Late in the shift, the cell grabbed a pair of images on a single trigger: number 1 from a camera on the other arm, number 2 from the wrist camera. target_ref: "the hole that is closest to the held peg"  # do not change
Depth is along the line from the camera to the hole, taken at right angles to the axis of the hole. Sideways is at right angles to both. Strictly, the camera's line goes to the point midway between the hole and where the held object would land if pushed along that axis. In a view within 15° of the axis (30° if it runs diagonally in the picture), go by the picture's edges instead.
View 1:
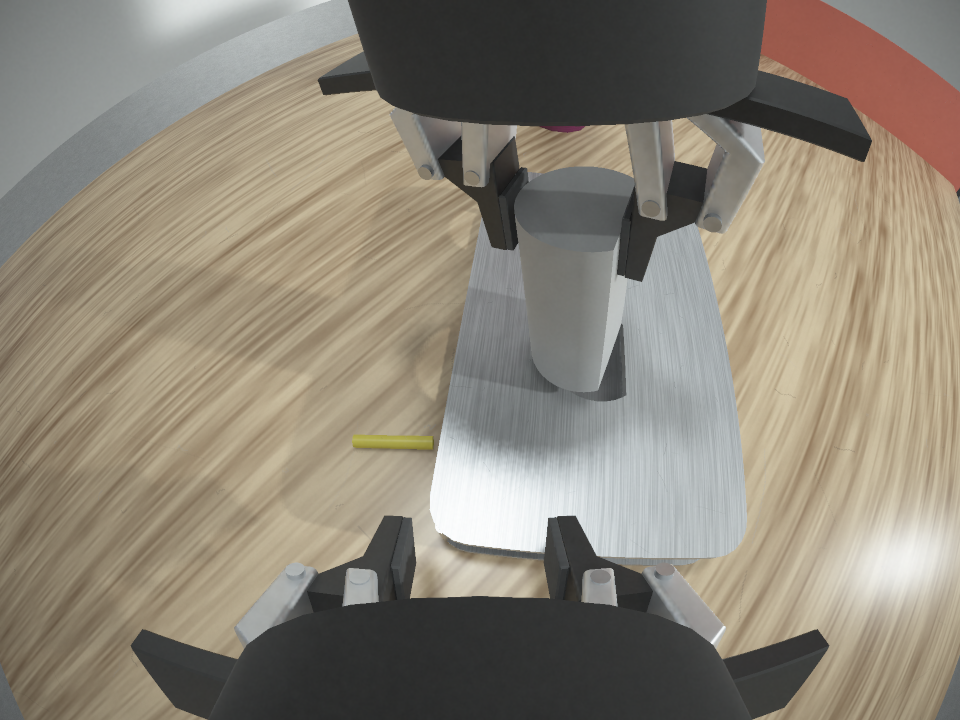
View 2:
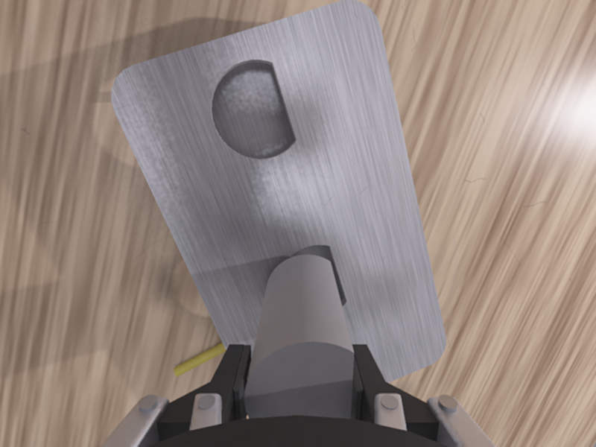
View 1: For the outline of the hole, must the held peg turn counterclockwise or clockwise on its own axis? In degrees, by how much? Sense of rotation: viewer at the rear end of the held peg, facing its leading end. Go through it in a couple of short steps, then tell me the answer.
Across its leading end, its midline runs from x=544, y=336 to x=620, y=358
Matched to the hole, that would run from x=542, y=346 to x=622, y=348
So it's rolled about 18° clockwise
Answer: 18° counterclockwise
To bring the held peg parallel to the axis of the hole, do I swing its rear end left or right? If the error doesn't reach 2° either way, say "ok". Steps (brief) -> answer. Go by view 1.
Leading end at x=582, y=347
50 mm back along its center line: x=586, y=254
If it were straight, that would be at x=612, y=261
The difference has a component of 27.0 px left
At about 3.22 px/mm, that's 27.0 / 3.22 = 8.4 mm
Its rear end leans asin(8.4 / 50) = 10° that way, so its leading end points right
Answer: Right
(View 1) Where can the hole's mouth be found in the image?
x=596, y=355
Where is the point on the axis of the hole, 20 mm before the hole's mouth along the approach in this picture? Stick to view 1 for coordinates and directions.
x=608, y=327
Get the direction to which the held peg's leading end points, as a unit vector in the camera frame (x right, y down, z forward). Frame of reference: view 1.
[0.16, 0.55, 0.82]
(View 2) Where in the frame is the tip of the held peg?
x=306, y=292
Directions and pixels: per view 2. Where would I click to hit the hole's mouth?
x=317, y=282
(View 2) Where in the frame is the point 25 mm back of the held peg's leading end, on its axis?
x=308, y=319
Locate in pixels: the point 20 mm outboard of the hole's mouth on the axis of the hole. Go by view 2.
x=326, y=301
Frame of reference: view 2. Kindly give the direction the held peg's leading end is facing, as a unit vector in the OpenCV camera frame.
[0.00, -0.26, 0.96]
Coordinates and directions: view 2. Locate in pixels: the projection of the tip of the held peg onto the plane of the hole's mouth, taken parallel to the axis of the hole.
x=304, y=288
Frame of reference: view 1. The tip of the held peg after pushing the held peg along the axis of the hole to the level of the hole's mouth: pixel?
x=579, y=353
